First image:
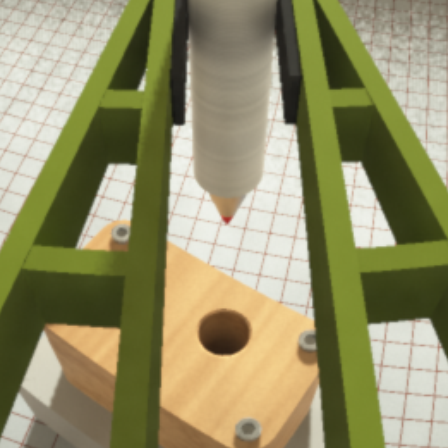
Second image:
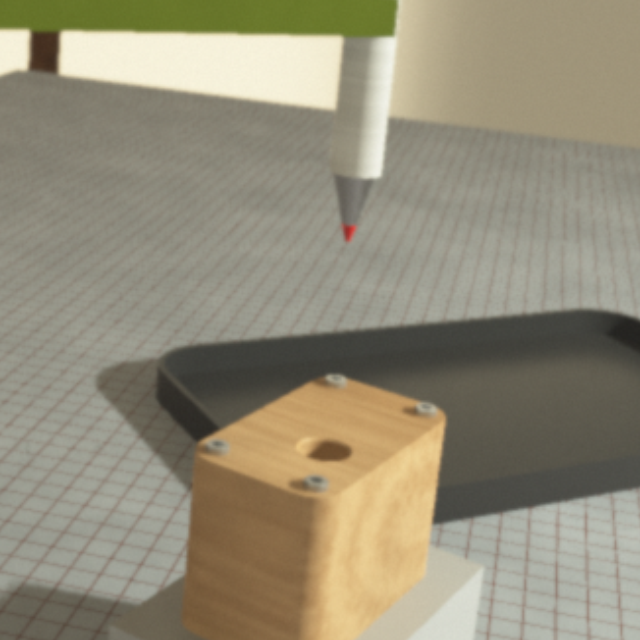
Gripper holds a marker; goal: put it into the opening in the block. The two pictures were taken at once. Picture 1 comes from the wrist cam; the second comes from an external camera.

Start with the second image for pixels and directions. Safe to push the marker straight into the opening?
Yes. It's lined up and straight, so push it straight in.
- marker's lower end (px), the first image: [227, 221]
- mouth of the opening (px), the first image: [224, 332]
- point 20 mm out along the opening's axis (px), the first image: [225, 295]
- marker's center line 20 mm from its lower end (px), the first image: [228, 152]
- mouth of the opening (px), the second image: [324, 449]
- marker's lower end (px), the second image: [347, 240]
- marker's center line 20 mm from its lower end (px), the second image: [357, 151]
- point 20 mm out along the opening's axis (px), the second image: [333, 367]
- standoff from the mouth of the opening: 49 mm
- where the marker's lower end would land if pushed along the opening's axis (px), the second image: [324, 449]
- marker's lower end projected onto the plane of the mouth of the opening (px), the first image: [224, 332]

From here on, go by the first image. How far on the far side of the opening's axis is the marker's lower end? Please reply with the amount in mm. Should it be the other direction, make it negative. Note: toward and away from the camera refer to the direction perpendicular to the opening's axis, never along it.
0
